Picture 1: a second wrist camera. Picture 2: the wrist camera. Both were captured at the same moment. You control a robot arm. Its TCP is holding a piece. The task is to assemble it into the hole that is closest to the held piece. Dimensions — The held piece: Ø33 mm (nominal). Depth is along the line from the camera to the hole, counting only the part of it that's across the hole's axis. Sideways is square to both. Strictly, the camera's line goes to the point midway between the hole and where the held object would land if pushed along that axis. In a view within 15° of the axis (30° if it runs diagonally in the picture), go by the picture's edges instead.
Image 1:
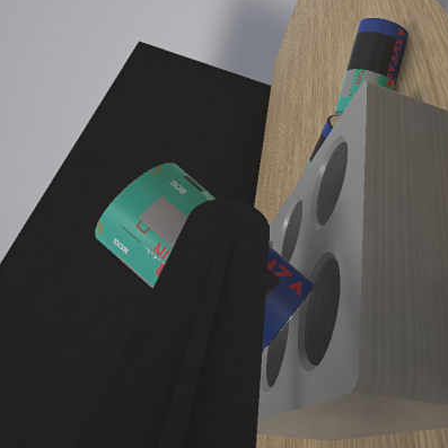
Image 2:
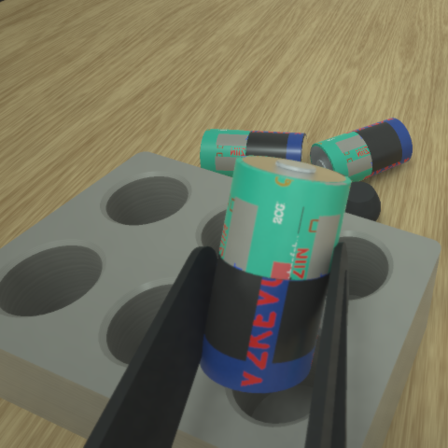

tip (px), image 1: (280, 325)
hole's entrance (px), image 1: (317, 309)
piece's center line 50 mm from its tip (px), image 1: (163, 223)
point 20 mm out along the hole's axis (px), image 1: (256, 297)
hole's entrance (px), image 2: (284, 368)
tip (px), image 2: (256, 361)
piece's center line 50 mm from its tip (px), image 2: (288, 204)
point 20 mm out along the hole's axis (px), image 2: (279, 333)
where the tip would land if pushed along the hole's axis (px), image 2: (260, 377)
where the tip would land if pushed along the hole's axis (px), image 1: (309, 330)
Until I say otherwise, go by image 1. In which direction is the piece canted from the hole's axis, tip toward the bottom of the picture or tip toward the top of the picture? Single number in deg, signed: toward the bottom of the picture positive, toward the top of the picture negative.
29
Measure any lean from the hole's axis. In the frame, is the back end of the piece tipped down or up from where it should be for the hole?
up
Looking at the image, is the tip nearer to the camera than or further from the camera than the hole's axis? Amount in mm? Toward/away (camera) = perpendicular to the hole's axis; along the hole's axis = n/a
further, 3.5 mm
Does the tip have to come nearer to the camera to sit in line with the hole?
yes
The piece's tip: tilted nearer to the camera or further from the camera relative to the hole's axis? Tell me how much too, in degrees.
nearer, 11 degrees
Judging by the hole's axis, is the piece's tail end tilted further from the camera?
yes
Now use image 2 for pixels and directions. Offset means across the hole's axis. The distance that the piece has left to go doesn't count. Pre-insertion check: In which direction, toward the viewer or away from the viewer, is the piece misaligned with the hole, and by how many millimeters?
Toward the viewer, 0.8 mm
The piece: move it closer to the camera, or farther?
Farther
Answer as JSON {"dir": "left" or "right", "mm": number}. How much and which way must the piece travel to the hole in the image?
{"dir": "right", "mm": 7.7}
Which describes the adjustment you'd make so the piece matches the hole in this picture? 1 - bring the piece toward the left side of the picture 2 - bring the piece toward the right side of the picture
2
